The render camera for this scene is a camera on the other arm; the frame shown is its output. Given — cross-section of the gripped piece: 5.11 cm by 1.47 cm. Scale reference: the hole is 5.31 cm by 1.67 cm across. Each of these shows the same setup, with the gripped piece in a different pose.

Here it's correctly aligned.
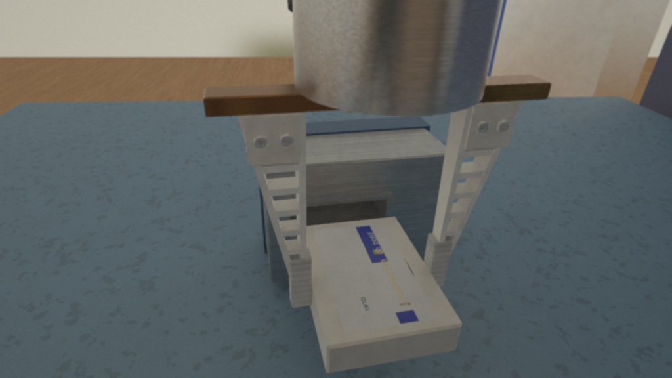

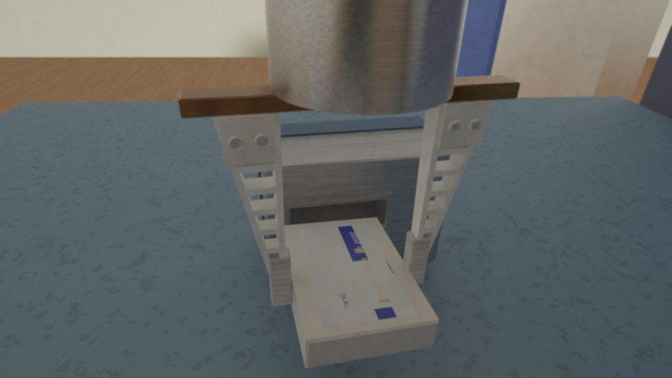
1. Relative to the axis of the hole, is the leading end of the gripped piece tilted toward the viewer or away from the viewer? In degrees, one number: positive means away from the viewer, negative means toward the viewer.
0.1

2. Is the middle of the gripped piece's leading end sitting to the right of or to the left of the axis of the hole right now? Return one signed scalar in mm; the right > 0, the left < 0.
-8.5
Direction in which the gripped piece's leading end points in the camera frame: [-0.24, -0.48, 0.84]
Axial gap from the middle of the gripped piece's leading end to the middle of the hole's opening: 9.3 mm

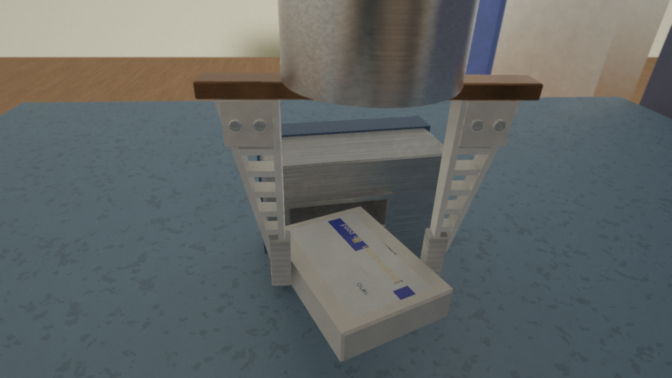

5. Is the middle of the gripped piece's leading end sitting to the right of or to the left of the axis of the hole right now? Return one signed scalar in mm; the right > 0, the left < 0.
-13.4
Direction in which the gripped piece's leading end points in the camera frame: [-0.46, -0.43, 0.78]
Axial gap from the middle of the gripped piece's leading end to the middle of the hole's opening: 6.9 mm

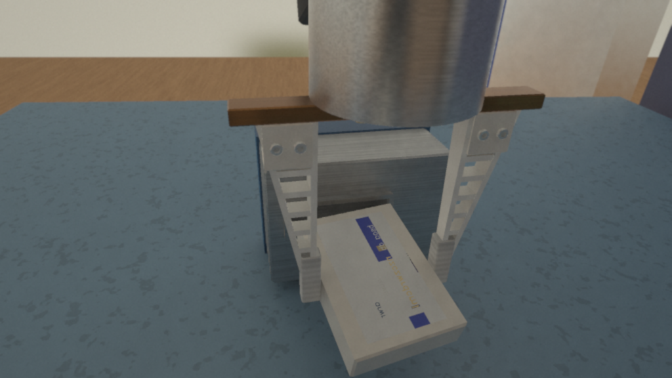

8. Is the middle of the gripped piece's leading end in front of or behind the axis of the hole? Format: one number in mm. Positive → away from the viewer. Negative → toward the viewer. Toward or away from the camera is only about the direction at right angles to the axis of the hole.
-2.5

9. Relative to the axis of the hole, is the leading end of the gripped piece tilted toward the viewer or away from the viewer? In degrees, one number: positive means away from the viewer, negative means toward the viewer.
-15.8

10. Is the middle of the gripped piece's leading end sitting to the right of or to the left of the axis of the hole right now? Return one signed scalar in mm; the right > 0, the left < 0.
1.1
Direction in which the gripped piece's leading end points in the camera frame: [-0.35, -0.66, 0.66]
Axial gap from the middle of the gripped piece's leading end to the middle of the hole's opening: 7.2 mm

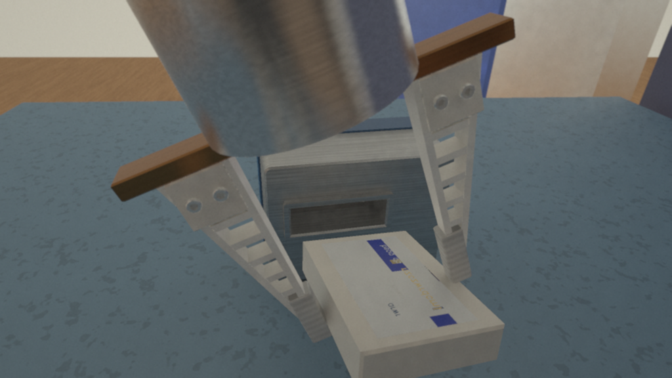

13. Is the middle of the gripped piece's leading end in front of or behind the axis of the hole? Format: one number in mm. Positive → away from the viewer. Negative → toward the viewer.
-2.5

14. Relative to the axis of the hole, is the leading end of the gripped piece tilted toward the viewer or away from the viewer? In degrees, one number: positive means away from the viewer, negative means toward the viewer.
6.9
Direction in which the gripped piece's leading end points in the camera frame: [-0.30, -0.34, 0.89]
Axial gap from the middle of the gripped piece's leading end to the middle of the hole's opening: 30.8 mm

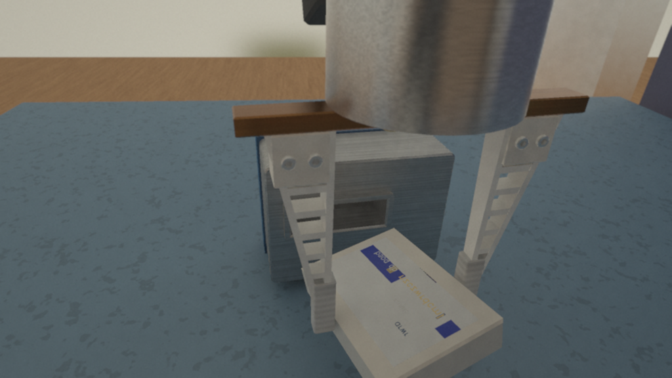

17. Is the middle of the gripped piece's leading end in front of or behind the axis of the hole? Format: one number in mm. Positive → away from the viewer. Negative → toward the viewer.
5.6

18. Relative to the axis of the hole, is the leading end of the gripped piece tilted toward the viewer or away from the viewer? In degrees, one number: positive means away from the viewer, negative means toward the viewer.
1.2

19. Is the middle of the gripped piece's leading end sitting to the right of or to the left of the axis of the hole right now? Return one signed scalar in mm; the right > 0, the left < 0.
-2.8
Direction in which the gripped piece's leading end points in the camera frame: [-0.42, -0.38, 0.83]
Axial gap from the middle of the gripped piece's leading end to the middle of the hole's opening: 26.7 mm

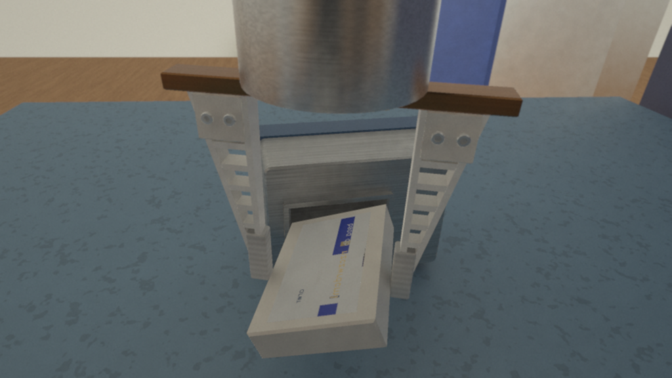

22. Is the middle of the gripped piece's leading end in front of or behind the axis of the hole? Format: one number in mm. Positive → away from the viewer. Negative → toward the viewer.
-2.8

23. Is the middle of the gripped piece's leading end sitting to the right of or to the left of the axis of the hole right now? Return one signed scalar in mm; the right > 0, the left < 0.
-0.2
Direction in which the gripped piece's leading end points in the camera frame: [0.16, -0.52, 0.84]
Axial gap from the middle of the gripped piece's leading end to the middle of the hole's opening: 9.6 mm

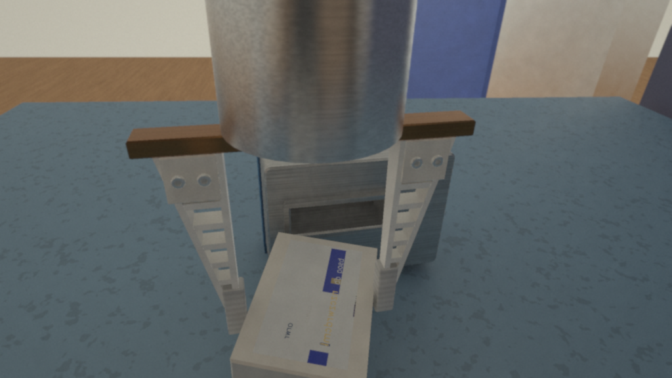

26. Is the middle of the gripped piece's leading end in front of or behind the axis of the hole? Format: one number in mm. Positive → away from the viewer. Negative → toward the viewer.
5.7

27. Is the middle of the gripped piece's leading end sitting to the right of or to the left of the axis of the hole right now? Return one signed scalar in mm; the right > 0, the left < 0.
-12.4
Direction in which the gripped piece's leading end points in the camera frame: [0.15, -0.57, 0.81]
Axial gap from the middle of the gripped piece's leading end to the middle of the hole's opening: 13.8 mm
